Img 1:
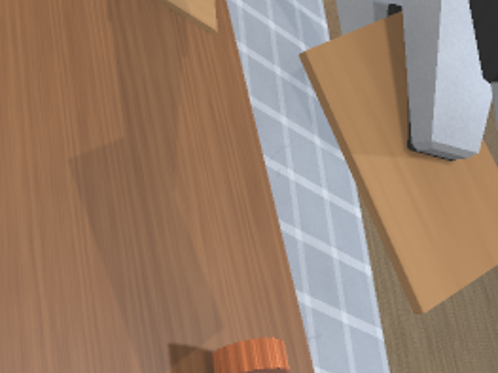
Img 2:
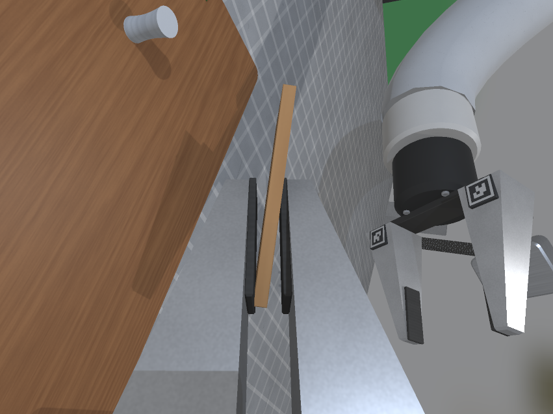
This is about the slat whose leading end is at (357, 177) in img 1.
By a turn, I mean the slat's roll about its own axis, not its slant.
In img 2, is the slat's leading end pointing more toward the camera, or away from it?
away
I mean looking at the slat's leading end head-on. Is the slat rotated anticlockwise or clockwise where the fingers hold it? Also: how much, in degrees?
anticlockwise, 8°
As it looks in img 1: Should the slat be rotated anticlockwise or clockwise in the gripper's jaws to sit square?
clockwise
